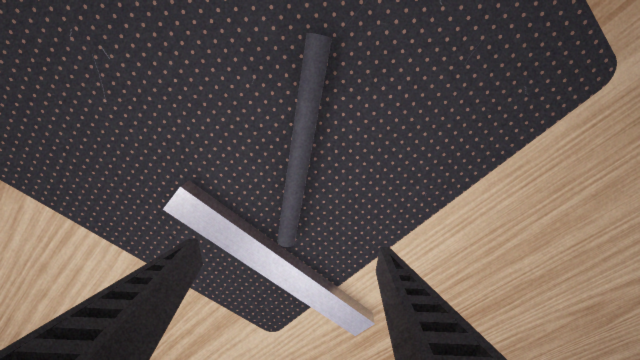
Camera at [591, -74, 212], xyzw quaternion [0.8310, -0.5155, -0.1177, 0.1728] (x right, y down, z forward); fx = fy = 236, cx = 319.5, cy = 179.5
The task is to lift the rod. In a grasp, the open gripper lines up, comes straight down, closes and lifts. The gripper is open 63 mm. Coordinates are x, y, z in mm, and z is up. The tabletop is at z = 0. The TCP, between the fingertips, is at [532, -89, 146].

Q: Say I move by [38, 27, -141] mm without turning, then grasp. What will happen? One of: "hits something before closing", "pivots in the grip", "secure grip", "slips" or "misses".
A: secure grip

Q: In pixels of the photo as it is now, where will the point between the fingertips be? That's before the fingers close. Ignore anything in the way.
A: [300, 91]

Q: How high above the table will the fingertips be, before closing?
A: 5 mm

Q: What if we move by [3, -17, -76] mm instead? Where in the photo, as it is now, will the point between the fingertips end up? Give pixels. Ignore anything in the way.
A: [330, 180]

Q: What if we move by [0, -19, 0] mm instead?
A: [337, 274]

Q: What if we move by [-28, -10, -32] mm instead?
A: [293, 256]

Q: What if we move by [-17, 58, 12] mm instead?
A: [81, 253]

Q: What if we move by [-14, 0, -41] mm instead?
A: [289, 220]

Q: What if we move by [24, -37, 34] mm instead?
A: [470, 352]

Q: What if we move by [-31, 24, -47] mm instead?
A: [241, 221]
